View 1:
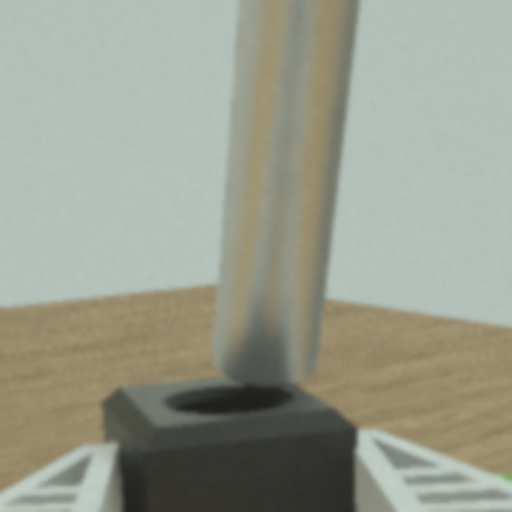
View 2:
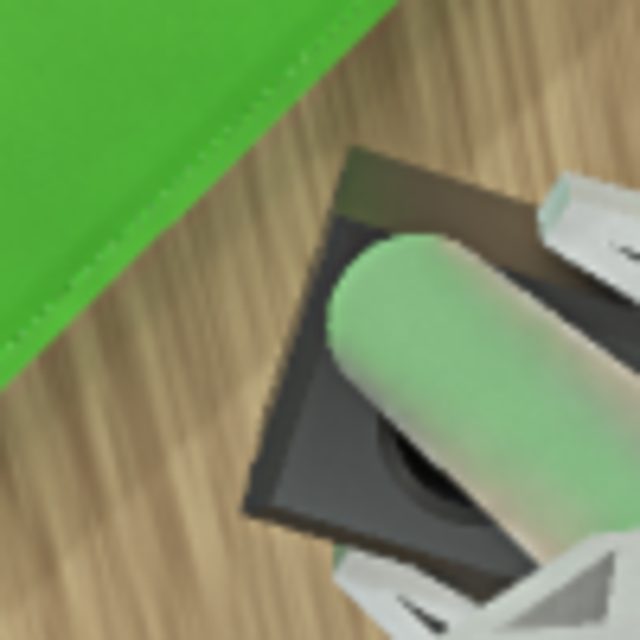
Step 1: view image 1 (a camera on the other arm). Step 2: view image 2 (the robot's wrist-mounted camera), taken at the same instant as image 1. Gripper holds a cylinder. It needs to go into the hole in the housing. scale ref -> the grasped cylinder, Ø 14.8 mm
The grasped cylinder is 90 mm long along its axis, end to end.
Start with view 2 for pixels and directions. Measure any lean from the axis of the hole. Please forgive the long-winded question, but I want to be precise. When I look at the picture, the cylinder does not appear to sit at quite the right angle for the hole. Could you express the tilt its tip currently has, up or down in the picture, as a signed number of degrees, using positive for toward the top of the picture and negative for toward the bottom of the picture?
+4°
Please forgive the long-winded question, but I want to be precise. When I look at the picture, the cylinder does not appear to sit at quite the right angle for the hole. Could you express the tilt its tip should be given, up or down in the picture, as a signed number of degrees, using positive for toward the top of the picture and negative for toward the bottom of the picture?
-4°
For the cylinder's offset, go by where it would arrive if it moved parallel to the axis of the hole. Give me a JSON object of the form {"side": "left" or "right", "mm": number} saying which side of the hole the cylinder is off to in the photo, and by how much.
{"side": "left", "mm": 5.7}
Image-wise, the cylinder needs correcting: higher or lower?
Lower
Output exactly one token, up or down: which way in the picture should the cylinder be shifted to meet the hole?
down
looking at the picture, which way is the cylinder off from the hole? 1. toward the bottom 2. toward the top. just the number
2
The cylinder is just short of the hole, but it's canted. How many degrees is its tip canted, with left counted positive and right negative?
+18°
